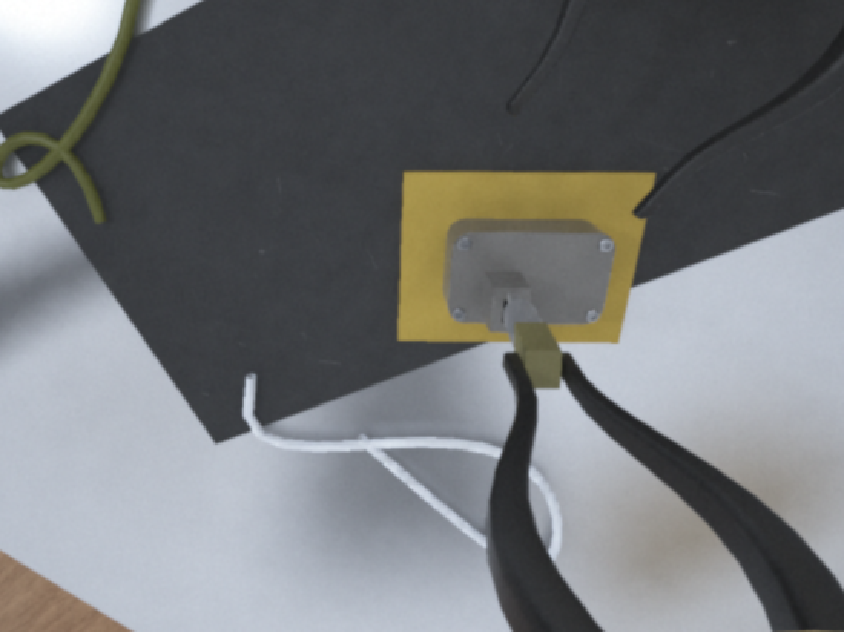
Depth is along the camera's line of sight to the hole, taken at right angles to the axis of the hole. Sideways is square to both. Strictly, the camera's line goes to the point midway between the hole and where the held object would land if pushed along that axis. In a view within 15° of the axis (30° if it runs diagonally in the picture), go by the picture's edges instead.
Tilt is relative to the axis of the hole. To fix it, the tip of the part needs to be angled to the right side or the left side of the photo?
It needs to be angled to the left side.

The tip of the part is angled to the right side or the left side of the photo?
It is angled to the right side.

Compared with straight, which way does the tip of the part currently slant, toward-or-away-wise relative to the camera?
Away from the camera

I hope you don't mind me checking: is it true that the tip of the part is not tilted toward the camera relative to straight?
Yes

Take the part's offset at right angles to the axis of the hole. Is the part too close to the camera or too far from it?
Too close

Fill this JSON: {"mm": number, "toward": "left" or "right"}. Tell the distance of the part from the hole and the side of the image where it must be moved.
{"mm": 3.3, "toward": "left"}

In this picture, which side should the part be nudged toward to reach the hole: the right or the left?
It should be nudged toward the left.

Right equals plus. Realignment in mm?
-3.3 mm
